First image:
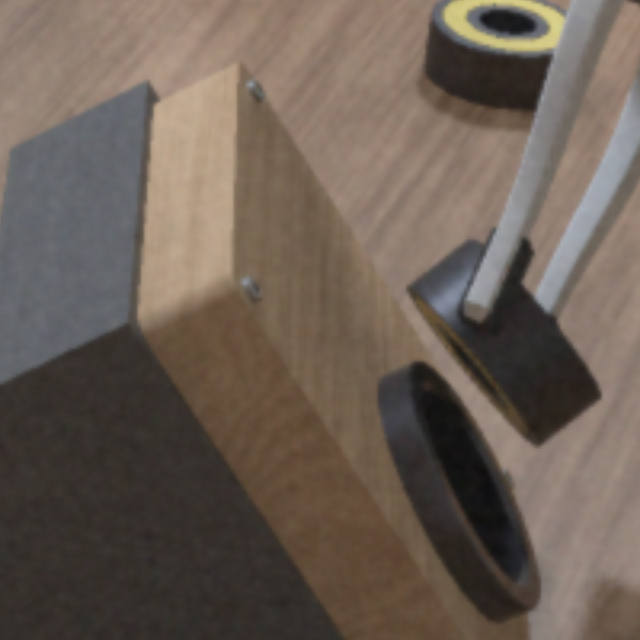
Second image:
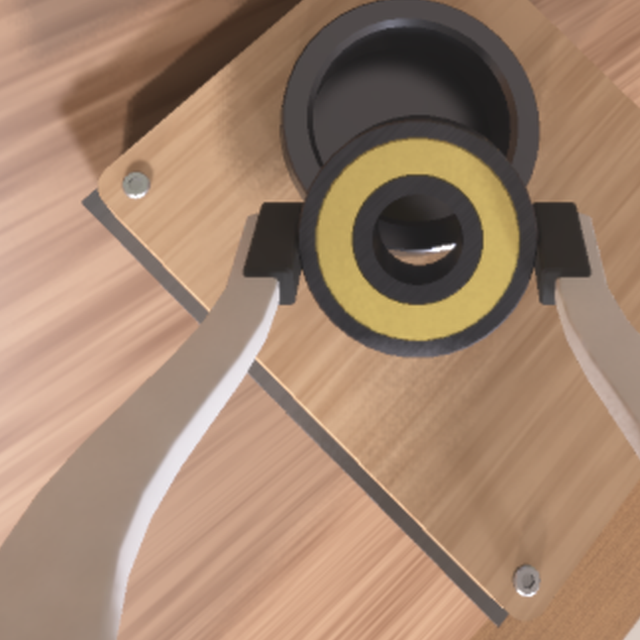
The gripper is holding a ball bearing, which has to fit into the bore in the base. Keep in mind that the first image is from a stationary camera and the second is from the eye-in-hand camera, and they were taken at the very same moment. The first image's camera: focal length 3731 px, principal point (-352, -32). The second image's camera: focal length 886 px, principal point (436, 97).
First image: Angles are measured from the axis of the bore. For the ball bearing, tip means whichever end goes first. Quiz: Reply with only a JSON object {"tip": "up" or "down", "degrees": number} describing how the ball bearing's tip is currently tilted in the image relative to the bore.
{"tip": "down", "degrees": 13}

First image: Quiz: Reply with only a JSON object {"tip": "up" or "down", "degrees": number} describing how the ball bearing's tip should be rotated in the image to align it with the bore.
{"tip": "up", "degrees": 13}

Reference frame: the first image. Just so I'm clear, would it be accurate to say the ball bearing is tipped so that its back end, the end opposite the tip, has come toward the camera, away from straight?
No

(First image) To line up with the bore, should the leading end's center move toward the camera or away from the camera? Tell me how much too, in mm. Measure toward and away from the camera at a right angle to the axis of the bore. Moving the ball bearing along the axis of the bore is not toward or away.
Toward, 6.4 mm

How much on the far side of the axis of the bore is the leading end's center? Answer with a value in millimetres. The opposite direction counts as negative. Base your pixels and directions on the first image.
6.4

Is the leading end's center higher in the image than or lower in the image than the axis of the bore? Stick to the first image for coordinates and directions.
Higher
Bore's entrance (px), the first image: (476, 482)
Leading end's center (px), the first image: (472, 366)
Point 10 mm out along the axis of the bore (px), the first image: (529, 459)
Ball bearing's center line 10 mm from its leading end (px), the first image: (517, 331)
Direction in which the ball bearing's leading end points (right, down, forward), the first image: [-0.79, 0.62, 0.01]
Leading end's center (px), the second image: (419, 223)
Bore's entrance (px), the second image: (415, 119)
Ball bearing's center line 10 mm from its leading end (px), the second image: (418, 234)
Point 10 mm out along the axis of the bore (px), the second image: (427, 103)
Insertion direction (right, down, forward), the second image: [-0.22, 0.28, 0.94]
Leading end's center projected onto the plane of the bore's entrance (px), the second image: (411, 229)
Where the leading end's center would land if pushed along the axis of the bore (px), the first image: (437, 382)
